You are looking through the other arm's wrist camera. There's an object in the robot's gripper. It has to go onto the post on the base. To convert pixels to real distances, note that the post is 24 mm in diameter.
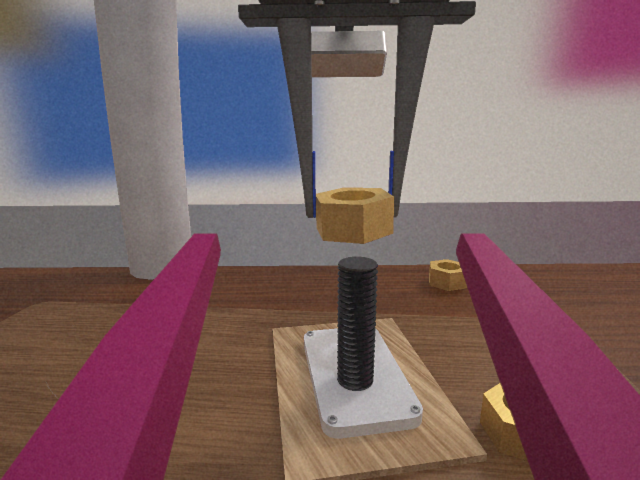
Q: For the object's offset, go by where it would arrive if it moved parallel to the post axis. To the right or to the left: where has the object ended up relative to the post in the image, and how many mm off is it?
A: To the left, 3 mm
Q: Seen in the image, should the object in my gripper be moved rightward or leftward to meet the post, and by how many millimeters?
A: Rightward, 3 mm
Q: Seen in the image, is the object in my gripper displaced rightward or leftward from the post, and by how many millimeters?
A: Leftward, 3 mm
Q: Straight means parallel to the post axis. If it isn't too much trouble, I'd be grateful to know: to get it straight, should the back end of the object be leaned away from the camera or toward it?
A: Away
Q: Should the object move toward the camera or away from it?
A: away
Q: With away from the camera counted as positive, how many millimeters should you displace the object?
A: 7 mm
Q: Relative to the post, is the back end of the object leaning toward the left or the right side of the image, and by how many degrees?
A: Toward the left side, 2 degrees
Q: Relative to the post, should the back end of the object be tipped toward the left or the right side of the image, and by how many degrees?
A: Toward the right side, 2 degrees
